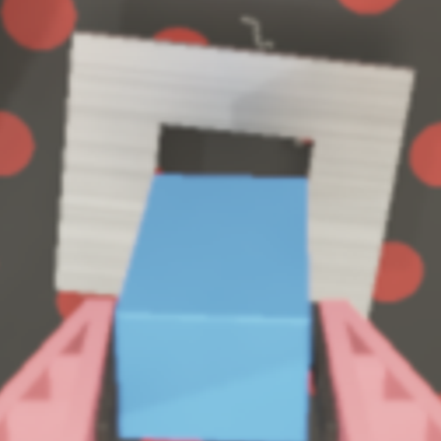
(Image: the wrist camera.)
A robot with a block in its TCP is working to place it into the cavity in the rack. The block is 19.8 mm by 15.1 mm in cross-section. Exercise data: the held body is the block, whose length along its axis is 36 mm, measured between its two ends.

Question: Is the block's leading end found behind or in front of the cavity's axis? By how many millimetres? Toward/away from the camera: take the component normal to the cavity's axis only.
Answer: behind, 0.2 mm
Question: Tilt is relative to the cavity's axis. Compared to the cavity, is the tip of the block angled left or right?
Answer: Right.
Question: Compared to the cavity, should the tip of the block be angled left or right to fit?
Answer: Left.
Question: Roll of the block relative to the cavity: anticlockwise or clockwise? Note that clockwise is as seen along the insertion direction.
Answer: anticlockwise
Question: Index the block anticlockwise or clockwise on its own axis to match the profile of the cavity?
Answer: clockwise
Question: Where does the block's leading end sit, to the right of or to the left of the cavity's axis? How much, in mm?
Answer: left, 0.2 mm
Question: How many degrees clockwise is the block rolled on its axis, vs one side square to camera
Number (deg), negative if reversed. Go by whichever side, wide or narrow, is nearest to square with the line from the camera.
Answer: -6
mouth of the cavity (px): (230, 186)
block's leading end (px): (229, 228)
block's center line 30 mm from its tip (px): (215, 350)
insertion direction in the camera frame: [0.00, -0.39, 0.92]
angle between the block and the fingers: 4°
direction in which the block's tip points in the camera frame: [0.06, -0.38, 0.92]
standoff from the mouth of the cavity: 13.0 mm
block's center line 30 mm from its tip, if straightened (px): (232, 352)
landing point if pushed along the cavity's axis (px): (228, 188)
